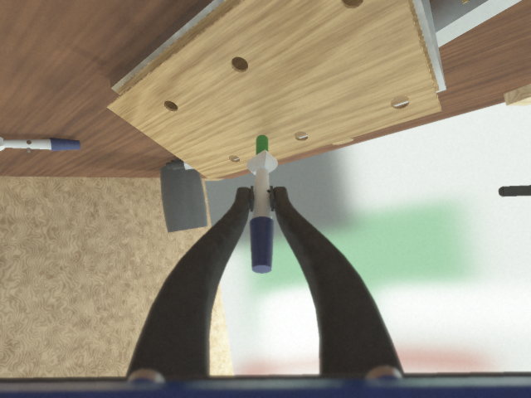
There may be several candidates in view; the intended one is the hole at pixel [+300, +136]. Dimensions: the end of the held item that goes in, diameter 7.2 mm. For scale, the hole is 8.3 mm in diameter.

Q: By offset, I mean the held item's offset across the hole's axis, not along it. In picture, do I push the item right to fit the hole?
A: Yes
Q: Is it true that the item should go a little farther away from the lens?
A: No
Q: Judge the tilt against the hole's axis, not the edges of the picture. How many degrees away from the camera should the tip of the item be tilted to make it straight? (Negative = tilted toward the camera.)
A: -10°
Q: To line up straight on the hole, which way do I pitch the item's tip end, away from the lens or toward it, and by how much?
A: Toward the lens, 10°
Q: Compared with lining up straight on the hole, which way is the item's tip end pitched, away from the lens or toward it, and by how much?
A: Away from the lens, 10°
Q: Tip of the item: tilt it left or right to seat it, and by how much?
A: Right by 10°
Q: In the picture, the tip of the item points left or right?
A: left
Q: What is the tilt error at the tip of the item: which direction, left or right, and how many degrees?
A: Left, 10°
